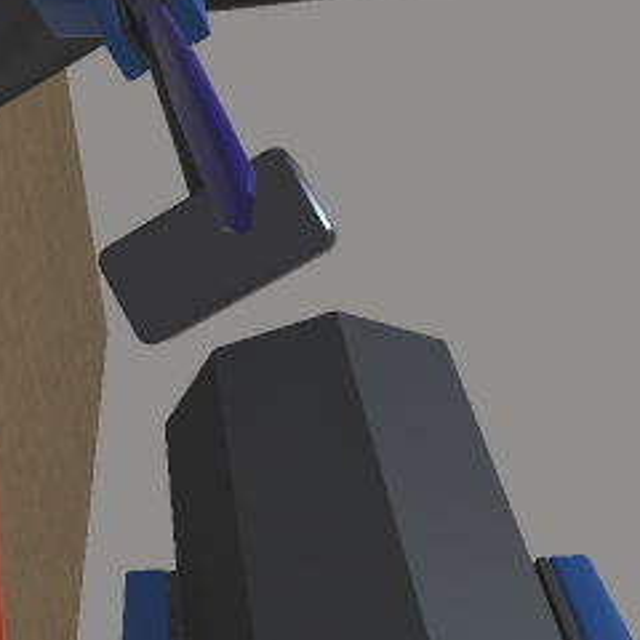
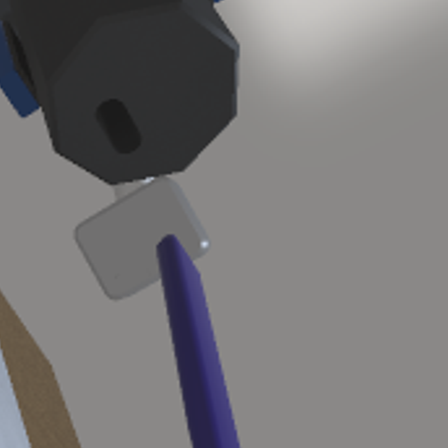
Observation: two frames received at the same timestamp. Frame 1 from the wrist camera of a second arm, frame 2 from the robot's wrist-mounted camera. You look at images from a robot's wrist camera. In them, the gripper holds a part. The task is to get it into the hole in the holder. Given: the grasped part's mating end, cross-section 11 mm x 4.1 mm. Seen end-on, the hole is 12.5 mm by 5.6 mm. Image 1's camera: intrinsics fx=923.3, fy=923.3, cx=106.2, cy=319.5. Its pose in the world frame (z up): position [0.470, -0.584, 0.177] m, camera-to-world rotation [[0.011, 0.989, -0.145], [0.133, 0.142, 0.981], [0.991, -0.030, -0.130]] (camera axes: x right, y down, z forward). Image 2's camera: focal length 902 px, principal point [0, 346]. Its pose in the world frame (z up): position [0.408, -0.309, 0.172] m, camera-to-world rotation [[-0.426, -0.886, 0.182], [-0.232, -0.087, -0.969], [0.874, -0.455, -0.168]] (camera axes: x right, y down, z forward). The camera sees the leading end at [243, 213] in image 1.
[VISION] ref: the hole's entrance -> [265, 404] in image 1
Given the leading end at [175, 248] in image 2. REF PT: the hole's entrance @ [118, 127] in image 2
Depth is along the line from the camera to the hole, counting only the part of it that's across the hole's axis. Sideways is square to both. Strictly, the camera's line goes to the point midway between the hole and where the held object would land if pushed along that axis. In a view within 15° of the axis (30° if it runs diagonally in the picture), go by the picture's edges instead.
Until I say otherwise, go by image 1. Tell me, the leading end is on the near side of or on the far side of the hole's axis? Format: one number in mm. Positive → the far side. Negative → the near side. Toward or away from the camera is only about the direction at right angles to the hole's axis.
-10
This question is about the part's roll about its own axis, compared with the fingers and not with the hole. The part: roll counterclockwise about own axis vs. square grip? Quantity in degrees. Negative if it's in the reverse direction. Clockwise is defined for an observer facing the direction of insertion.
32
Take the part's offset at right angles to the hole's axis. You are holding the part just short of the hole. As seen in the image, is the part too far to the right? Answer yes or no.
Yes
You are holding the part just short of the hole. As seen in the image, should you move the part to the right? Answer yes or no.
No
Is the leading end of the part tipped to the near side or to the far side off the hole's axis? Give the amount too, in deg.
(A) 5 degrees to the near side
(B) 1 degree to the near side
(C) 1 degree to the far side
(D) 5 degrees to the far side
A
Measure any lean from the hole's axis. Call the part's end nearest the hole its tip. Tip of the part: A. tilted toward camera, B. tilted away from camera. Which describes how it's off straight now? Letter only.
A
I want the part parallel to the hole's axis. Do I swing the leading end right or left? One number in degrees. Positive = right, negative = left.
-7
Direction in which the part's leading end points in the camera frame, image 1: [0.12, 0.61, -0.78]
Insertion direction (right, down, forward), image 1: [0.02, 0.70, -0.71]
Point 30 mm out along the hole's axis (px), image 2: [159, 226]
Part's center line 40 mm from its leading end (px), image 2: [211, 422]
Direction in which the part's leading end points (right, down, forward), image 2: [0.02, -0.67, 0.74]
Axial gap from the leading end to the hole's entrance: 25 mm
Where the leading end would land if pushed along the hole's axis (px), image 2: [140, 165]
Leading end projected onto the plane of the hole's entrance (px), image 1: [271, 349]
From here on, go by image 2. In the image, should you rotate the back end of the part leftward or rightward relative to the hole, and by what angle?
Rightward, 7°
